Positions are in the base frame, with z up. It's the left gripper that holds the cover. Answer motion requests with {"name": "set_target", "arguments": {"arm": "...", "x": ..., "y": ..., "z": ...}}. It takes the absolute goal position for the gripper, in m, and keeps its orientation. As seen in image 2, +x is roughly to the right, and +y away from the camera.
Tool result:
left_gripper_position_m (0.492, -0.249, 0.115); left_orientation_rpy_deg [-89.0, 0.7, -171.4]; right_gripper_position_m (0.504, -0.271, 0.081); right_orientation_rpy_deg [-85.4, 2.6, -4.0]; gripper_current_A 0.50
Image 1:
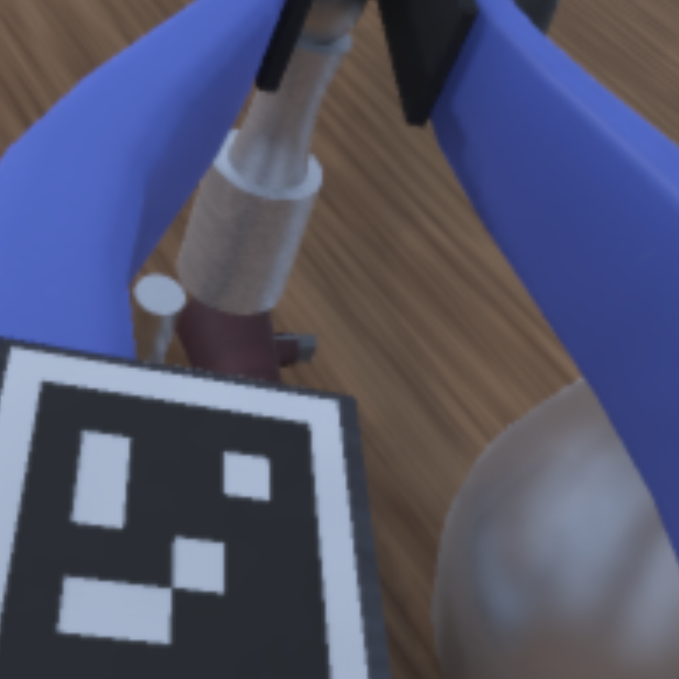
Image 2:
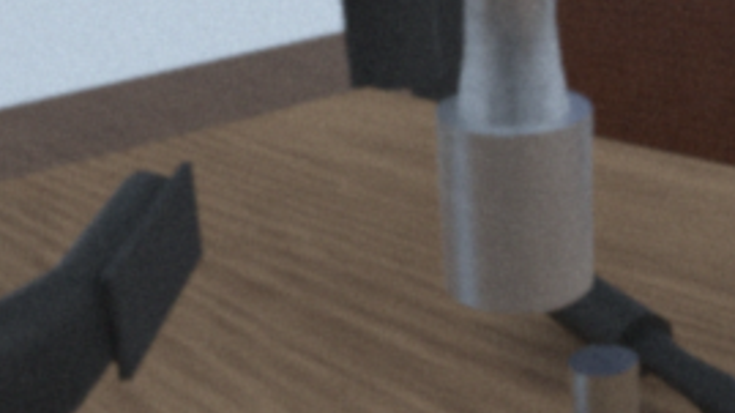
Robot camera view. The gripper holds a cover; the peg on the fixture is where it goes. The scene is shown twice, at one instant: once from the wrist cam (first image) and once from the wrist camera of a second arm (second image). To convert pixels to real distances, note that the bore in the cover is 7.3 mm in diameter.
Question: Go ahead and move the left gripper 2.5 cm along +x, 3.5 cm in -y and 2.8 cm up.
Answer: {"name": "set_target", "arguments": {"arm": "left", "x": 0.517, "y": -0.284, "z": 0.143}}

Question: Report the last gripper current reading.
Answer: 0.50 A

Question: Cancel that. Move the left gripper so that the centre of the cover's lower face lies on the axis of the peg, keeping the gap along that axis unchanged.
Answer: {"name": "set_target", "arguments": {"arm": "left", "x": 0.500, "y": -0.251, "z": 0.115}}
